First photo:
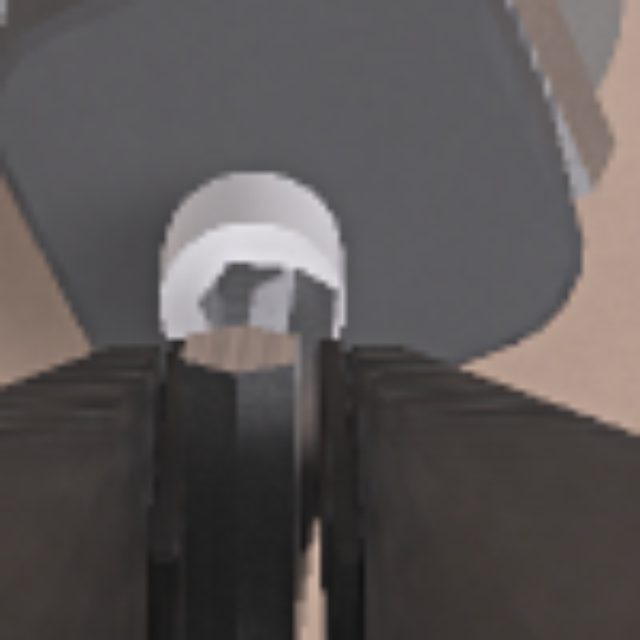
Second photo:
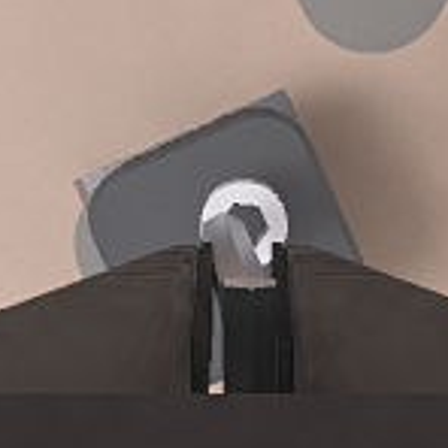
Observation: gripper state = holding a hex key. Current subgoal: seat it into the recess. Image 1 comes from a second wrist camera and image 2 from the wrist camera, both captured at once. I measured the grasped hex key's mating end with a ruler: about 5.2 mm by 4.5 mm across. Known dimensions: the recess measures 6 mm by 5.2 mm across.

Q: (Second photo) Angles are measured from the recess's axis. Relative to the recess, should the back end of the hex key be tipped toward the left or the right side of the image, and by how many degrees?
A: Toward the left side, 4 degrees

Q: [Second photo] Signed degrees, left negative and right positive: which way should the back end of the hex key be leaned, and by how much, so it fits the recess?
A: -4°

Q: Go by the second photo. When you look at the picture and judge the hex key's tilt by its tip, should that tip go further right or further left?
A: The tip should go further right.

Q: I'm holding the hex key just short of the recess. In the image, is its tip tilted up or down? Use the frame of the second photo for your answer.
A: Up

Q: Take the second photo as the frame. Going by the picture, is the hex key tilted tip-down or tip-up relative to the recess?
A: tip-up

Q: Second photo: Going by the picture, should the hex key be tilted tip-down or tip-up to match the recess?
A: tip-down

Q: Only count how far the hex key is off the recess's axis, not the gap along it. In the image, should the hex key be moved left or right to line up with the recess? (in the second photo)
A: Right
